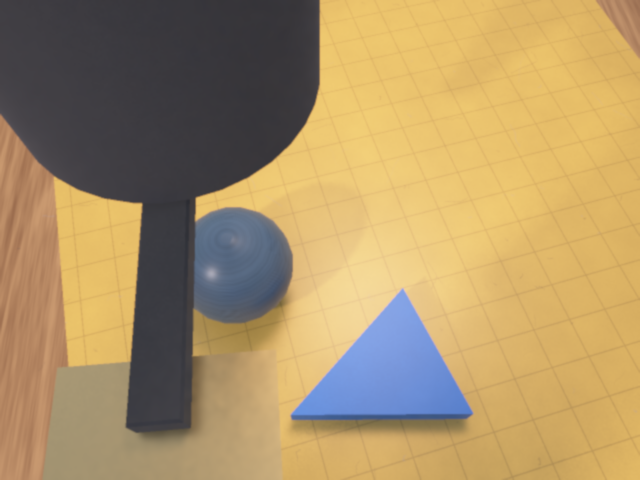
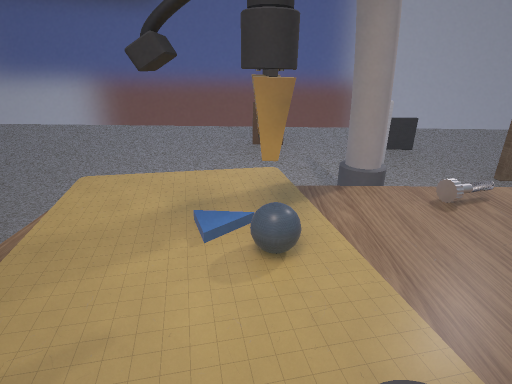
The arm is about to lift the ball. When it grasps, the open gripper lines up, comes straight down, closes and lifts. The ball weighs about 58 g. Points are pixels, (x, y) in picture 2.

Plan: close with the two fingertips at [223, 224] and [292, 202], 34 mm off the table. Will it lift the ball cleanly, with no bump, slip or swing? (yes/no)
no
